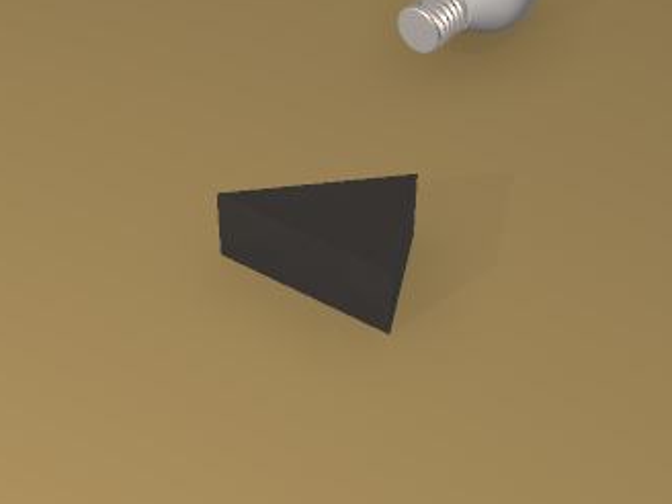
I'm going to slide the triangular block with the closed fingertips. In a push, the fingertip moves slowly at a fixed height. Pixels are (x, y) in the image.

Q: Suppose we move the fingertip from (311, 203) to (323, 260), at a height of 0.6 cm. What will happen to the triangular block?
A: It slides, and turns counterclockwise by about 25° (seen from above).

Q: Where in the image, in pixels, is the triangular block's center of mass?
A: (341, 243)

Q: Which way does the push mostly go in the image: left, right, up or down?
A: down
